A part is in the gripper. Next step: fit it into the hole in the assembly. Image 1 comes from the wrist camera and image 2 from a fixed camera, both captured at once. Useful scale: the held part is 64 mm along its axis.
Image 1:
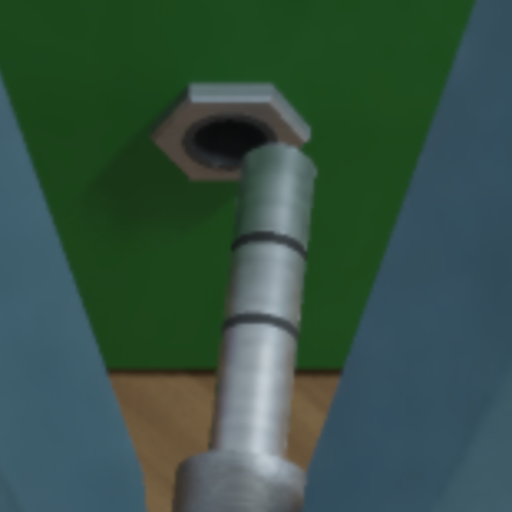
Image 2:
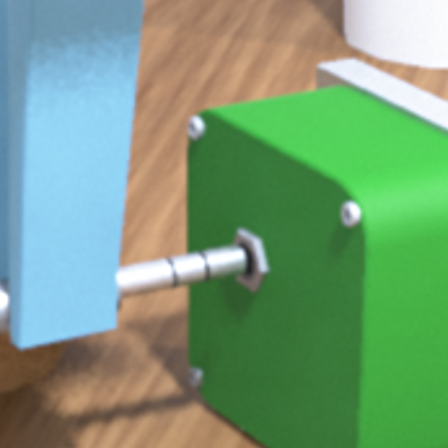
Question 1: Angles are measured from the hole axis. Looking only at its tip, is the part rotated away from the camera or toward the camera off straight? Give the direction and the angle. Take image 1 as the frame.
Toward the camera, 2°

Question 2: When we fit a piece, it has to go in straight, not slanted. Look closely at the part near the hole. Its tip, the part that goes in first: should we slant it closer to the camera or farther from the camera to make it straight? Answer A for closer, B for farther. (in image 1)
B

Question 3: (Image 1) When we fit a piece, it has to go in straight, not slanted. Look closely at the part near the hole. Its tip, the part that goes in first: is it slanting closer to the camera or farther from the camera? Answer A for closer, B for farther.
A

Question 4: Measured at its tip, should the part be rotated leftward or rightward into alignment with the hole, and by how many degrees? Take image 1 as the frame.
Leftward, 6°

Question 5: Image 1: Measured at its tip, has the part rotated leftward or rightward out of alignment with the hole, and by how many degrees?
Rightward, 6°

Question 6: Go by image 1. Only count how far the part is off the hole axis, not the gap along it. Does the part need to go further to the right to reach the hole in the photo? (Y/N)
N

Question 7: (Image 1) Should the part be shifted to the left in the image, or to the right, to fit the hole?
It should be shifted to the left.

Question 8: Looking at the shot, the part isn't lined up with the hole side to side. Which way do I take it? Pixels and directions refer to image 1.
Left

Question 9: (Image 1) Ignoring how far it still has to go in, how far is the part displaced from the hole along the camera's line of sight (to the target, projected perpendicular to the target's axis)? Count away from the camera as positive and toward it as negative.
-2 mm

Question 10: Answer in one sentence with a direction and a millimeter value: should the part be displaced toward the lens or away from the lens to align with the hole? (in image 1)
It should be displaced 2 mm away from the lens.
